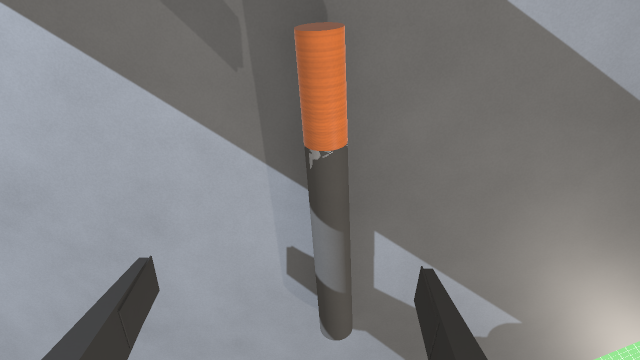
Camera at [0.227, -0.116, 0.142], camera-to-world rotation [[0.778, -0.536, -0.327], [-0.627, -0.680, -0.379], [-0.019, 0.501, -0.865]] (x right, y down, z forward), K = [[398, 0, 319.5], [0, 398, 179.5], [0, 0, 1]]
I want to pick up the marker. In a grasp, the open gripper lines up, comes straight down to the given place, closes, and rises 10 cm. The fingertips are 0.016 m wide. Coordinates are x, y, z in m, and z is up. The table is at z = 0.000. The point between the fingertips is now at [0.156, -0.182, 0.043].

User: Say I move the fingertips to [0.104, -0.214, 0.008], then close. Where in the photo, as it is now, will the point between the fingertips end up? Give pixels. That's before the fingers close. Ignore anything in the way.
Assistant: [255, 315]

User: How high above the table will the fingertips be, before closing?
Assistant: 0.008 m

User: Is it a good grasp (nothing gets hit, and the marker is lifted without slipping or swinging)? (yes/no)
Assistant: no
